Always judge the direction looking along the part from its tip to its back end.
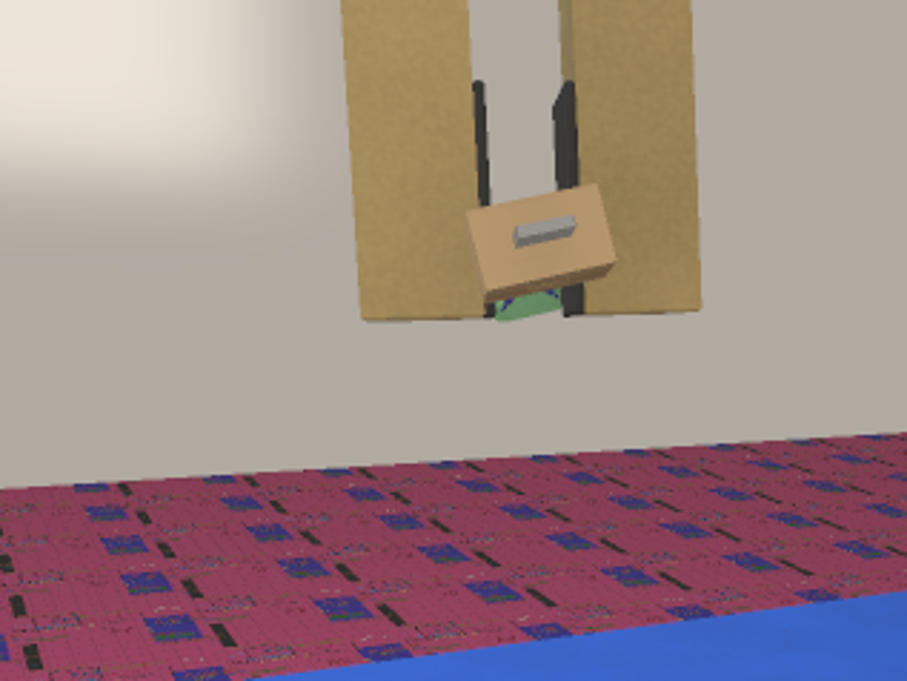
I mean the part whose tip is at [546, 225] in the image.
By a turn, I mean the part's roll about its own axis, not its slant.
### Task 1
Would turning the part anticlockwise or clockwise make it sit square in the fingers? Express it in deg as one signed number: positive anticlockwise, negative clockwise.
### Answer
-11
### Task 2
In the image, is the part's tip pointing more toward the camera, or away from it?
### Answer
toward
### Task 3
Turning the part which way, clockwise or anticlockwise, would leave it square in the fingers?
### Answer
clockwise
